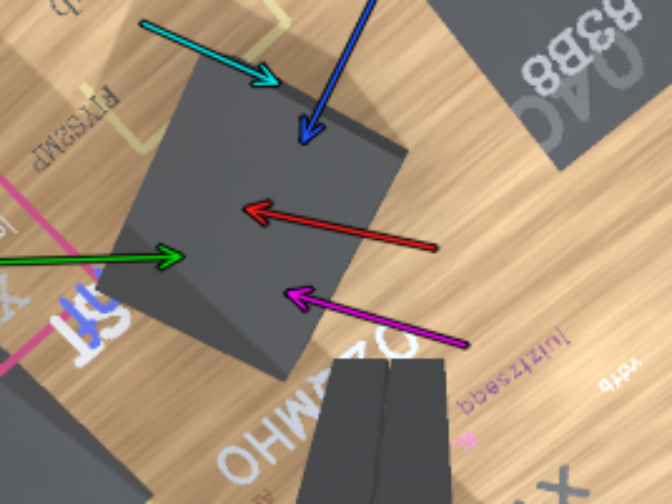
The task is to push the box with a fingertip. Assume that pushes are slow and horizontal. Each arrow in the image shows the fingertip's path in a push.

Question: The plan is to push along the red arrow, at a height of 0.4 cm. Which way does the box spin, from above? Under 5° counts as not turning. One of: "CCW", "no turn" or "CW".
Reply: no turn
